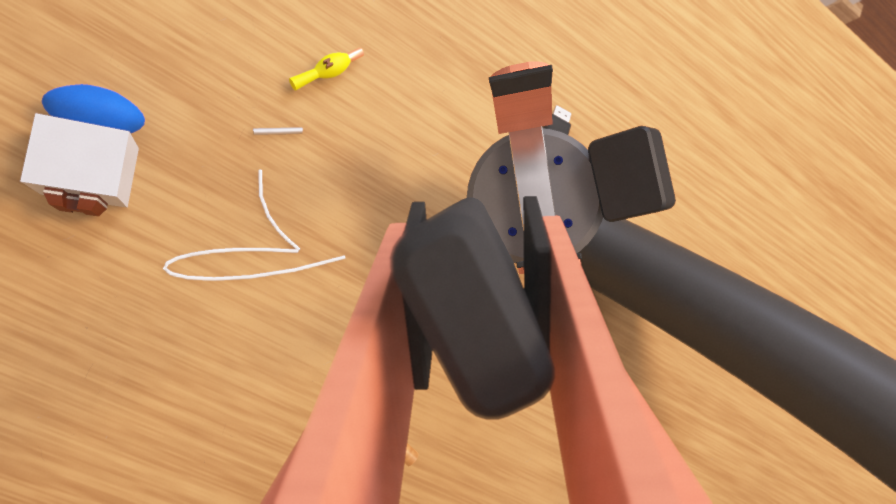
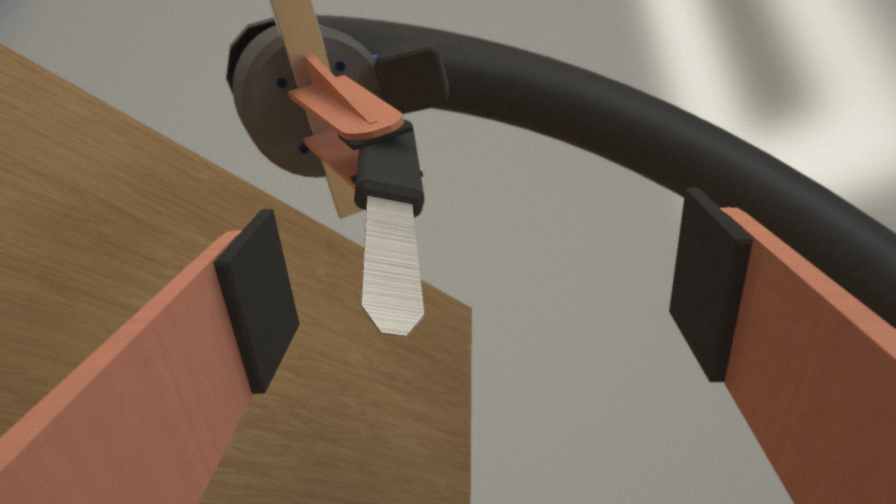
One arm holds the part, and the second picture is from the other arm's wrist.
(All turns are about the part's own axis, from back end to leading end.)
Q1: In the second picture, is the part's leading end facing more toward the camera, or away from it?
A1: toward

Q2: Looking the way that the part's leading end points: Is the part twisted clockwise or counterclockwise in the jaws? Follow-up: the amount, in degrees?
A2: counterclockwise, 25 degrees

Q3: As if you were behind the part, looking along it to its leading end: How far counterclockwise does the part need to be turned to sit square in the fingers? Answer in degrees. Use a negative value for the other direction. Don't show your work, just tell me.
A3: -25

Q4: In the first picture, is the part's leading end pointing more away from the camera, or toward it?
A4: away

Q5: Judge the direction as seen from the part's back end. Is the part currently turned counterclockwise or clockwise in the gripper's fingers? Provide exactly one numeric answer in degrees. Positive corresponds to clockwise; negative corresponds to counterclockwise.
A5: -25
